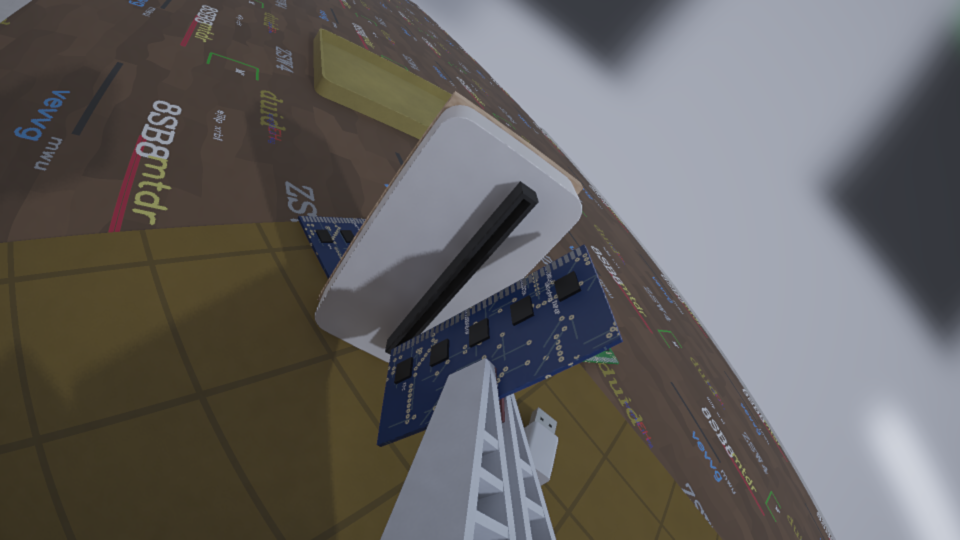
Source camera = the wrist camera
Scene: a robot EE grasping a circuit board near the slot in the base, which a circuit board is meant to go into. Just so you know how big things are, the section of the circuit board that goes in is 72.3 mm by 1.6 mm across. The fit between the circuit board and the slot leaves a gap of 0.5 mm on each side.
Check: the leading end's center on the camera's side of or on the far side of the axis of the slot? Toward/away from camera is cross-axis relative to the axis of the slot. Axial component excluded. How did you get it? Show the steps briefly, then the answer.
Leading end at (480, 303), slot at (451, 287)
Gap along the axis ≈ 3.9 mm
Pushed straight in, it lands at (480, 295)
Its miss has a component of 6.9 px away from the camera
Scale that way ≈ 2.54 px/mm
Offset = 6.9 / 2.54 = 2.7 mm
=> far side
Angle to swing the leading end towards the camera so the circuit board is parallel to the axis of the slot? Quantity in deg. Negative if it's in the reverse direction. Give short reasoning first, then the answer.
Leading end at (480, 303)
20 mm back along its center line: (482, 350)
If it were straight, that would be at (481, 350)
The difference has a component of 0.6 px away from the camera
At about 2.58 px/mm, that's 0.6 / 2.58 = 0.2 mm
Its tail end leans asin(0.2 / 20) = 1° that way, so its leading end points towards the camera
=> -1
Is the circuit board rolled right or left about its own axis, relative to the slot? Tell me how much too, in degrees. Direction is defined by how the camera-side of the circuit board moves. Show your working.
Across its leading end, its midline runs from (396, 348) to (580, 248)
Matched to the slot, that would run from (421, 365) to (556, 223)
So it's rolled about 19° right
=> 19 deg right
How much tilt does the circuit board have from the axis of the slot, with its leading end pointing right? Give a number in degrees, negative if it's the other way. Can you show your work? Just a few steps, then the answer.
Leading end at (480, 303)
20 mm back along its center line: (482, 350)
If it were straight, that would be at (481, 350)
The difference has a component of 1.0 px right
At about 3.7 px/mm, that's 1.0 / 3.7 = 0.3 mm
Its tail end leans asin(0.3 / 20) = 1° that way, so its leading end points left
=> -1
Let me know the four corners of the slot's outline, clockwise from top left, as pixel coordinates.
(522, 199), (530, 205), (397, 354), (390, 351)
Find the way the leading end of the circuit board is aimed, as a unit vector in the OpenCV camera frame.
[-0.03, -0.58, 0.81]
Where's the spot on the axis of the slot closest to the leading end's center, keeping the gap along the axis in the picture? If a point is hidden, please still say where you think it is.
(450, 295)
